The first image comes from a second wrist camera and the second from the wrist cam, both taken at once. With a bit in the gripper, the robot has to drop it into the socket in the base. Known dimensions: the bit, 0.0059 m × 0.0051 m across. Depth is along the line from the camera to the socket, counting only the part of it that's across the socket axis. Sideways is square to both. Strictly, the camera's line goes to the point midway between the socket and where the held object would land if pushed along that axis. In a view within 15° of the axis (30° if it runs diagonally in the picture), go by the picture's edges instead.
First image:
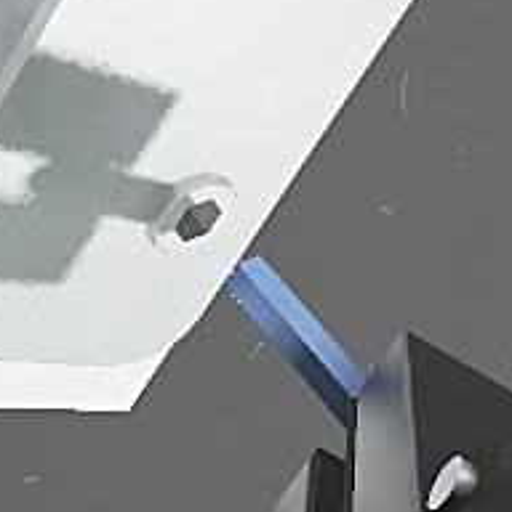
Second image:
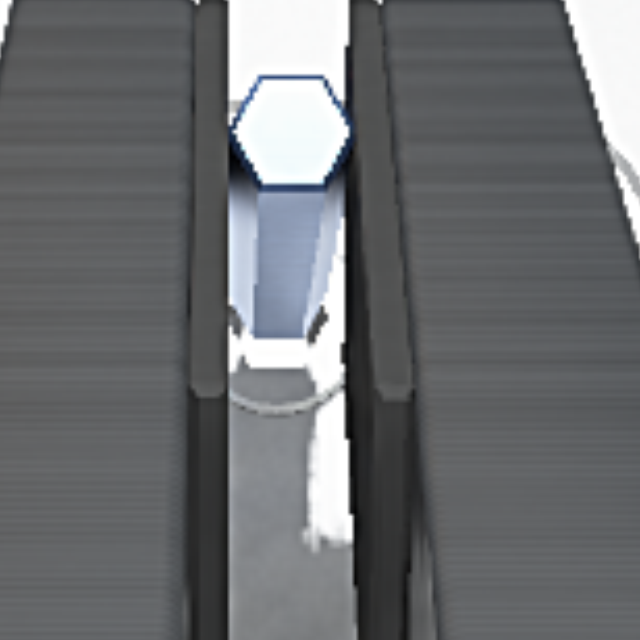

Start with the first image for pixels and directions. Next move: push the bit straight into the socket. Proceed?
Yes. It's lined up and straight, so slide it straight in.
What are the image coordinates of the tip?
[244, 273]
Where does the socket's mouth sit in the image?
[198, 220]
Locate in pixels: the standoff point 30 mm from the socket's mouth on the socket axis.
[347, 396]
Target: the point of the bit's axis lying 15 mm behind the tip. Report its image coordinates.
[320, 362]
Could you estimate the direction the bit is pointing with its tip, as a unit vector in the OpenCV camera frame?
[-0.58, -0.65, 0.48]
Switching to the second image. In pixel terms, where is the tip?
[277, 293]
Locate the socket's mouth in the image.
[276, 316]
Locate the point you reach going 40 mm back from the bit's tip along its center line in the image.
[289, 159]
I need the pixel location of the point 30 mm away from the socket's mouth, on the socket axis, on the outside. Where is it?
[285, 235]
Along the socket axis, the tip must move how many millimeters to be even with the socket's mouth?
9.7 mm
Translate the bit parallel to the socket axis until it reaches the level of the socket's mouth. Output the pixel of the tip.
[274, 316]
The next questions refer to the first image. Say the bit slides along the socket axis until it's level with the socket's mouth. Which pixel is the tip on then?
[198, 219]
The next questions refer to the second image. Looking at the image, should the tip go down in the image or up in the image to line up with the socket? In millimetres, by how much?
0.0 mm
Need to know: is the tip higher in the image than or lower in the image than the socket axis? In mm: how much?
0.0 mm
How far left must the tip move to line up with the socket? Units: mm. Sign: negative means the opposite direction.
-0.1
